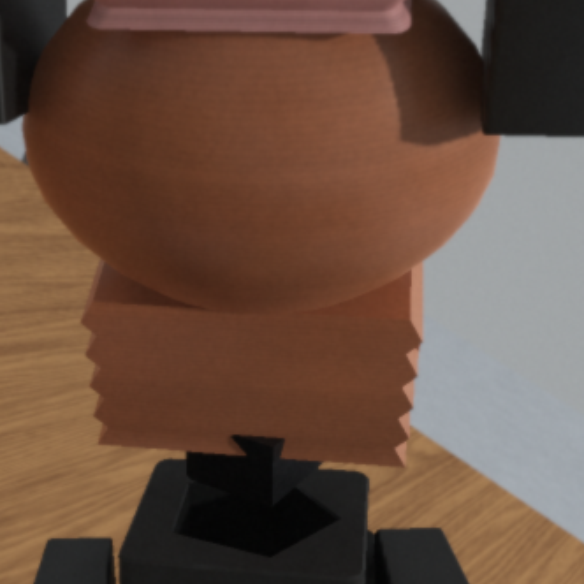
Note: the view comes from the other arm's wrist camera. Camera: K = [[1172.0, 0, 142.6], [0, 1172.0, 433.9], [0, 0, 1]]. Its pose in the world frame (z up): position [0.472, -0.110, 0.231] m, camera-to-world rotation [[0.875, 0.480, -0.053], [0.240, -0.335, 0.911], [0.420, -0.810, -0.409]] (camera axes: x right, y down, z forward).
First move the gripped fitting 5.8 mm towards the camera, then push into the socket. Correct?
No. Swing the gripped fitting's back end 21° away from the camera, pivoting on its leading end. Then make that move, and slide it straight in.

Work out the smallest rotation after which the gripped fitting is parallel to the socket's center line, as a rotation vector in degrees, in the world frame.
[-19, -2, -9]

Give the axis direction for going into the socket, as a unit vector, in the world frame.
[0.43, 0.08, -0.90]

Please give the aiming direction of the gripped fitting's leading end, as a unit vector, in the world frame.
[0.36, 0.44, -0.83]

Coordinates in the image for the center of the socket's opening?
(250, 511)

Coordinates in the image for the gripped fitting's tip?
(255, 452)

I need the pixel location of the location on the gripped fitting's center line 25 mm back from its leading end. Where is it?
(255, 304)

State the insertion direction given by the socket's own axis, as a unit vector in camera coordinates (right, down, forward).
[0.02, 0.91, 0.42]

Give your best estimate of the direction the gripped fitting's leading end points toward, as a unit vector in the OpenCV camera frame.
[0.07, 0.69, 0.72]

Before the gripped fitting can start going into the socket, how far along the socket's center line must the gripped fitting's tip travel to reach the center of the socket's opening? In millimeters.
5.7 mm

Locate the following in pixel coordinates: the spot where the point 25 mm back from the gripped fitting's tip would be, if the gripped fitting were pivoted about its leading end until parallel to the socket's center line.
(258, 267)

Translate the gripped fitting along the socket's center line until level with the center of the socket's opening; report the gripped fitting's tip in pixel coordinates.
(254, 490)

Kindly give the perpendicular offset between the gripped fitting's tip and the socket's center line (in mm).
5.8
